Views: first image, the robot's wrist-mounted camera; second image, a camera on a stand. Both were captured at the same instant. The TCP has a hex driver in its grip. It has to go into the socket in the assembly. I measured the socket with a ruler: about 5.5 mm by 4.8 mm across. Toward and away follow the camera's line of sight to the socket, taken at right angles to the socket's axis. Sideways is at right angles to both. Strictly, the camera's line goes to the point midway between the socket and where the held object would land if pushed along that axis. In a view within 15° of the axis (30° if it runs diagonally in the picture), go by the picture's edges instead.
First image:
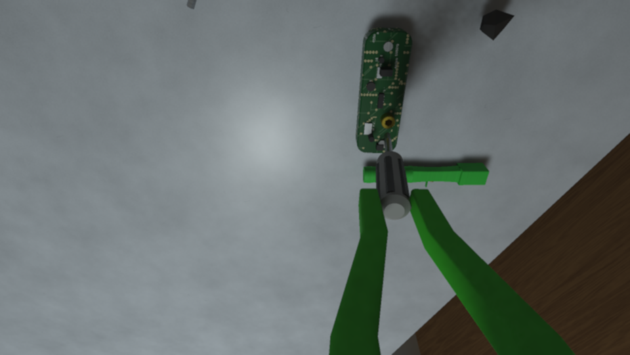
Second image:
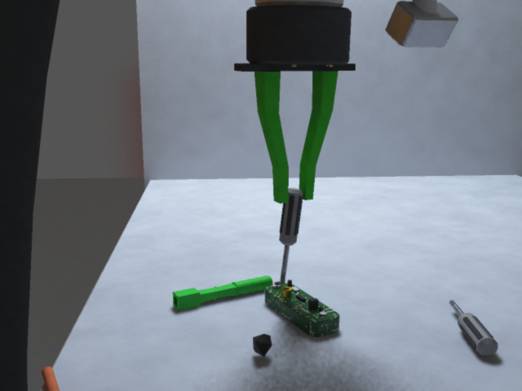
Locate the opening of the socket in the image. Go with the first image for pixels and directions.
(388, 122)

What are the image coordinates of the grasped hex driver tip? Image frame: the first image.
(387, 134)

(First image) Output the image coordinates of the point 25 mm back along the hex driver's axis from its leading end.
(388, 151)

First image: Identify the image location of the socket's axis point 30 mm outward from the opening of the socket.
(397, 142)

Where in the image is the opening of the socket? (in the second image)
(286, 288)

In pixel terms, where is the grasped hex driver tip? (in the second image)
(282, 283)

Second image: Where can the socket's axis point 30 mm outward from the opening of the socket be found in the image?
(287, 256)

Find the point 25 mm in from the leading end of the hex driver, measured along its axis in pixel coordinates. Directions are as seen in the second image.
(285, 256)

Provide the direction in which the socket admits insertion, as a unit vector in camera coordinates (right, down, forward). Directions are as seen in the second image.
[0.00, 0.97, 0.23]

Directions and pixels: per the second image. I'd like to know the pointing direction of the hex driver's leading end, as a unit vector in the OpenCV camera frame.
[-0.12, 0.98, 0.17]

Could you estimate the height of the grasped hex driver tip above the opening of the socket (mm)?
2.2

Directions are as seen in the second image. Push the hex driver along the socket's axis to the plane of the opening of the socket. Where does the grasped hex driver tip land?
(282, 285)

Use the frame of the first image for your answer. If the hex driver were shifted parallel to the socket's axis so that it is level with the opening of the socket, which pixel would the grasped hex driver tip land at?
(386, 133)

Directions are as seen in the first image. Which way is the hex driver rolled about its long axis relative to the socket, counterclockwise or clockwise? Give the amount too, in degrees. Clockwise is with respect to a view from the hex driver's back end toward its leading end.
Unclear from this view: probably between 21.0° clockwise and 17.0° counterclockwise. I'd look again from closer, or from another side.

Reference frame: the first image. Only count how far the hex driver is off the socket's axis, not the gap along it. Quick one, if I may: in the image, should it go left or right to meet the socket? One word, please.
right

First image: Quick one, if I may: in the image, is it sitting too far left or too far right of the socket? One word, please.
left

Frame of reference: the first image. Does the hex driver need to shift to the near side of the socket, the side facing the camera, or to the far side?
near

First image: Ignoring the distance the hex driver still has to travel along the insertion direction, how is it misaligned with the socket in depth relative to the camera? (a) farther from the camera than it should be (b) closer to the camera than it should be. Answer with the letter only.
a

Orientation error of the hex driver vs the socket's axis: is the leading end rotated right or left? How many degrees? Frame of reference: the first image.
6.5° right

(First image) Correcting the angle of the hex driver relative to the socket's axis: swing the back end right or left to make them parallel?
Right

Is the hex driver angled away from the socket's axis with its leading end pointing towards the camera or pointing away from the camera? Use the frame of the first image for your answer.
Away
